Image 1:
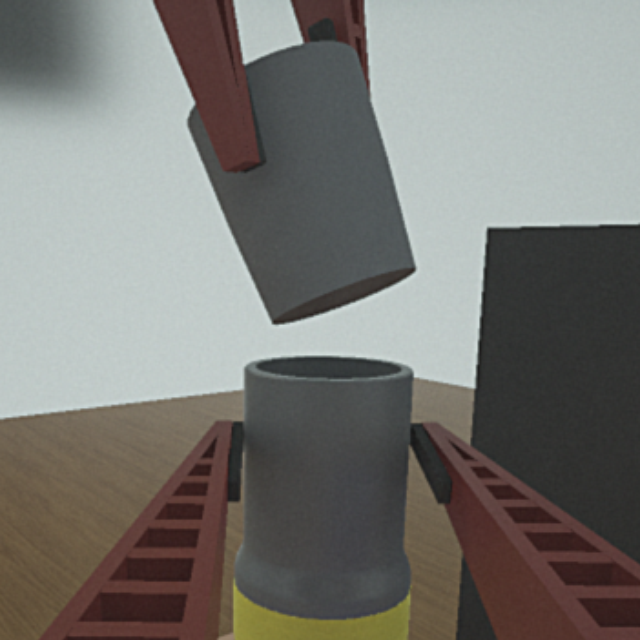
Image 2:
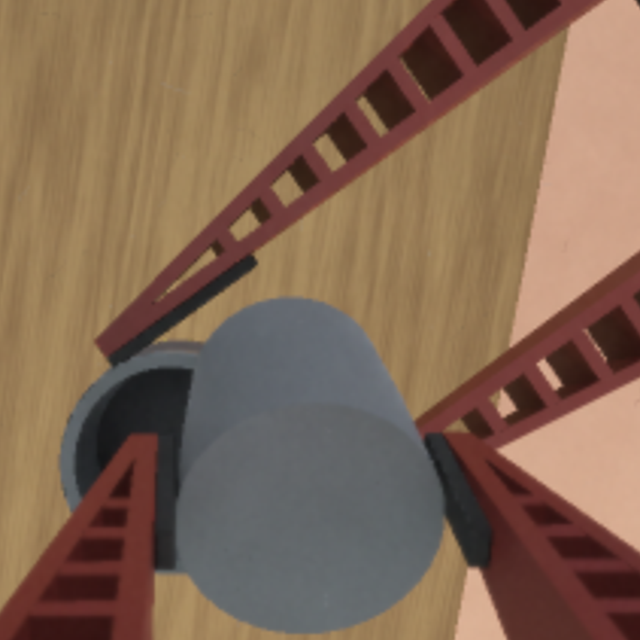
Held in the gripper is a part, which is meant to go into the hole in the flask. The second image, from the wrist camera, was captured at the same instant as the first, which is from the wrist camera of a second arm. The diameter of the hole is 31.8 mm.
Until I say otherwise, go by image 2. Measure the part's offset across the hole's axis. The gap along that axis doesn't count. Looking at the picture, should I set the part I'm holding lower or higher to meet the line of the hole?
lower

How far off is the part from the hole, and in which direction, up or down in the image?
13 mm up

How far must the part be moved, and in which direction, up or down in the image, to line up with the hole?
13 mm down

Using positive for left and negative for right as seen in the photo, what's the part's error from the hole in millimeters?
-18 mm

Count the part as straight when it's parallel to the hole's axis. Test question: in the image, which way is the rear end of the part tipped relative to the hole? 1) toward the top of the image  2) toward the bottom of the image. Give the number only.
2
